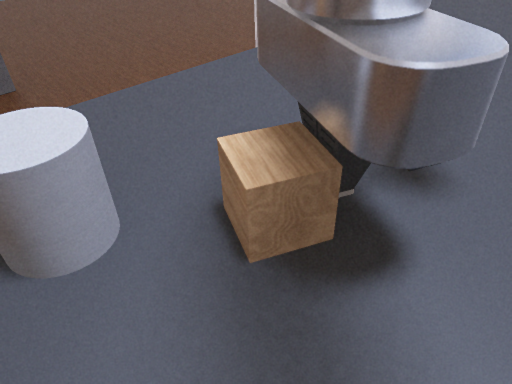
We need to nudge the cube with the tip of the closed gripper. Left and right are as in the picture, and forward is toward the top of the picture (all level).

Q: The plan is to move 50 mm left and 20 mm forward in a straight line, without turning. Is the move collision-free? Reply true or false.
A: false
